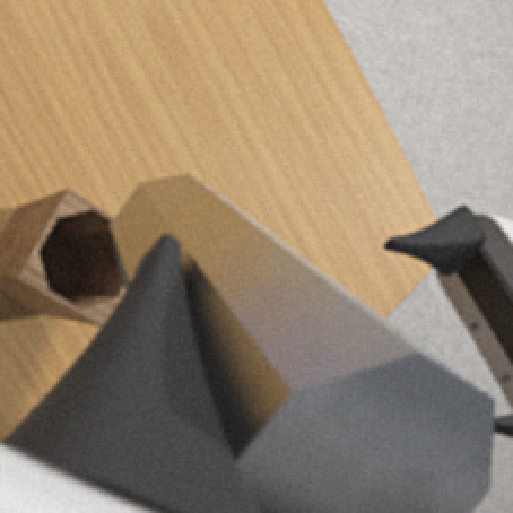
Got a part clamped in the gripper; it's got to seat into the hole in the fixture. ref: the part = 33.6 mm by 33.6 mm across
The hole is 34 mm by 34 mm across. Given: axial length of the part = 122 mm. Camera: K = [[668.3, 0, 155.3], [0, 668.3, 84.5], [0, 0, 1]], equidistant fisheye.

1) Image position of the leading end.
[174, 236]
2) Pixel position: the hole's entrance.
[87, 258]
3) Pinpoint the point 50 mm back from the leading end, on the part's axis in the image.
[216, 295]
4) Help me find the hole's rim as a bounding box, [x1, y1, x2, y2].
[40, 210, 132, 307]
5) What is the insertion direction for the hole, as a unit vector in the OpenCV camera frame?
[-0.43, 0.26, 0.87]
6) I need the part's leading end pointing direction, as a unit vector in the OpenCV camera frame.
[-0.14, -0.02, 0.99]
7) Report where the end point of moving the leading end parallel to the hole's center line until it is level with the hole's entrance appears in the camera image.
[94, 245]
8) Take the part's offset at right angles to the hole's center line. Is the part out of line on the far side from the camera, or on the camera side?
On the far side from the camera, 3.2 mm.
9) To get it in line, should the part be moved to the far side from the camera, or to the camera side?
To the camera side, 3.2 mm.
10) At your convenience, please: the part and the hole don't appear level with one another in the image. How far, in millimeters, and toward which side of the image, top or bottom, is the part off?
Toward the top, 4.6 mm
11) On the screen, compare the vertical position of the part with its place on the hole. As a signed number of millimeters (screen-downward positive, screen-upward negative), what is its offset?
-4.6 mm
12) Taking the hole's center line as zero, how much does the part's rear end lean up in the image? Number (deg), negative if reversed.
-16
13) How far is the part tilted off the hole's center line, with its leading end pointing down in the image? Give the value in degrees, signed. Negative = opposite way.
-16
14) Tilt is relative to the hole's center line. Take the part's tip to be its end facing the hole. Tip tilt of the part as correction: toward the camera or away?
As correction, the tip should be tilted 19° toward the camera.
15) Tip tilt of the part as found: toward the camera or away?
As found, the tip is tilted 19° away from the camera.
